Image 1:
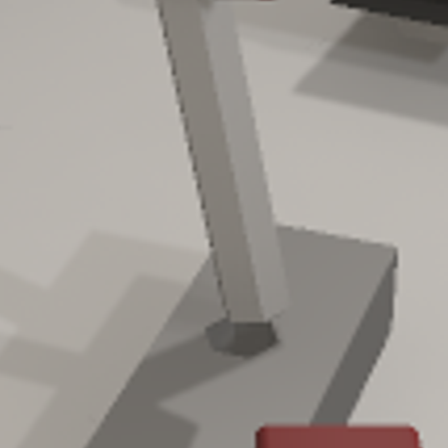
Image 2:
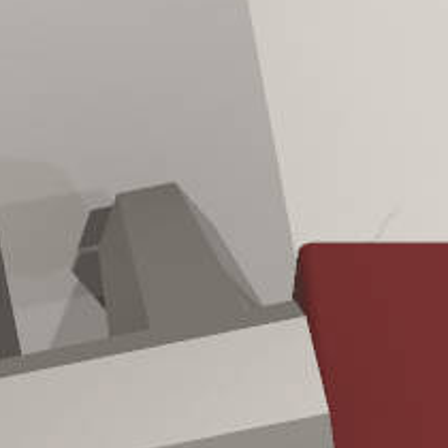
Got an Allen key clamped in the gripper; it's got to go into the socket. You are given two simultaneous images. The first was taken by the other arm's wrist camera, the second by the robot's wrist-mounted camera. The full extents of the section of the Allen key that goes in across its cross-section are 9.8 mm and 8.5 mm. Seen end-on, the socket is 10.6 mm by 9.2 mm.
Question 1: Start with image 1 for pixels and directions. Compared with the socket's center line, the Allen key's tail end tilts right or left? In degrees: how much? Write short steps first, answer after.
Tip at (257, 308)
30 mm back along its center line: (216, 109)
If it were straight, that would be at (262, 112)
The difference has a component of 46.6 px left
At about 7.95 px/mm, that's 46.6 / 7.95 = 5.9 mm
Its tail end leans asin(5.9 / 30) = 11° that way, so its tip points right
So: Left, 11°

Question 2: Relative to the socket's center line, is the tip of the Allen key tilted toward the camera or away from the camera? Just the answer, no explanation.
Toward

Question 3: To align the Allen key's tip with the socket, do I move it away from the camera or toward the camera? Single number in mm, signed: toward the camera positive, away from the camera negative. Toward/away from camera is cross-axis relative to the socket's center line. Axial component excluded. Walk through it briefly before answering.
Image 1: tip at (257, 308), socket at (241, 335)
Image 2: tip at (155, 236), socket at (130, 256)
Let g be the gap along the axis, d the offset away from image 1's camera, and s the offset to the right in image 1
s ≈ 2.0 mm
In image 1 it looks 3.7 mm out along the axis: 0.81 g + 0.58 d = 3.7
In image 2 it looks 1.3 mm out along the axis: 0.25 g - 0.75 d + 0.61 s = 1.3
Solving: g = 3.7 mm, d = 1.1 mm
So: 1.1

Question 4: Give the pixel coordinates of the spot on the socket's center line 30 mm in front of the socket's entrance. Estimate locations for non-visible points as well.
(245, 142)

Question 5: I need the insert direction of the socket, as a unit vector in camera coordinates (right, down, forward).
[0.03, 0.80, 0.59]

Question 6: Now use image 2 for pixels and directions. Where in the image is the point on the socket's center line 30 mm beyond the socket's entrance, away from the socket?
(229, 295)

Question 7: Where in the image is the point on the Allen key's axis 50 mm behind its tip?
(195, 347)

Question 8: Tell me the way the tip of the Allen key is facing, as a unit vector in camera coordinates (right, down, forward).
[0.00, -0.10, 1.00]

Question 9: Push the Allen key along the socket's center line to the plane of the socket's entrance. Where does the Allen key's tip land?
(145, 233)

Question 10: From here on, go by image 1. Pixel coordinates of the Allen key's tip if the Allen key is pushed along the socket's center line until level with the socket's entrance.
(256, 331)

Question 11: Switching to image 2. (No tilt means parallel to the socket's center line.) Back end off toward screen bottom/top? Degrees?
Toward screen bottom, 3°

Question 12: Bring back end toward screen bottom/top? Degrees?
Toward screen top, 3°
